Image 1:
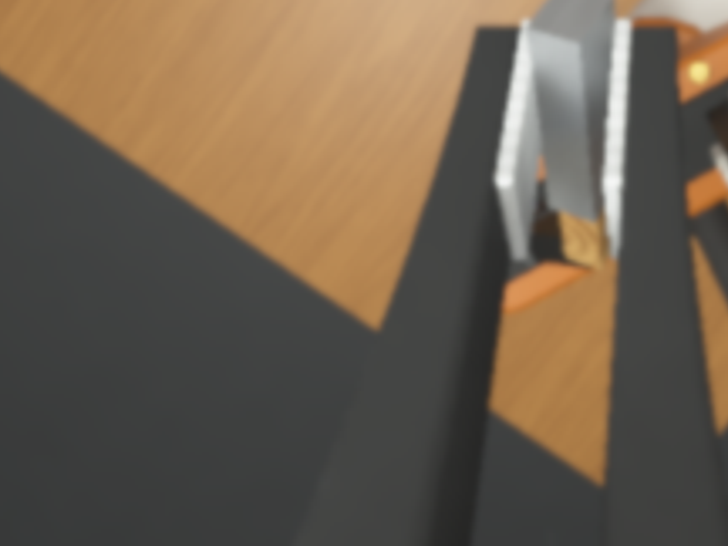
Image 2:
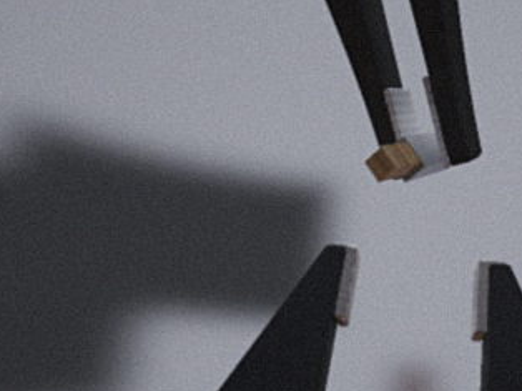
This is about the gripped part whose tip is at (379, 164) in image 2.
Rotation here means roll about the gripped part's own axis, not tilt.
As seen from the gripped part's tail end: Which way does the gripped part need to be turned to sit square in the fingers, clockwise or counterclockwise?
counterclockwise
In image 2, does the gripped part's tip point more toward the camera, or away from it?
toward
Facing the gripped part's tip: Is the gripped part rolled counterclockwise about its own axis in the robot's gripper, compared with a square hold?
yes
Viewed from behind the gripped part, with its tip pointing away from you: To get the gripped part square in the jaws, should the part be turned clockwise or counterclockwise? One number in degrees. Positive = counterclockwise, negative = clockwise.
23
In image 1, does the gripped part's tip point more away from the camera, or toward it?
away
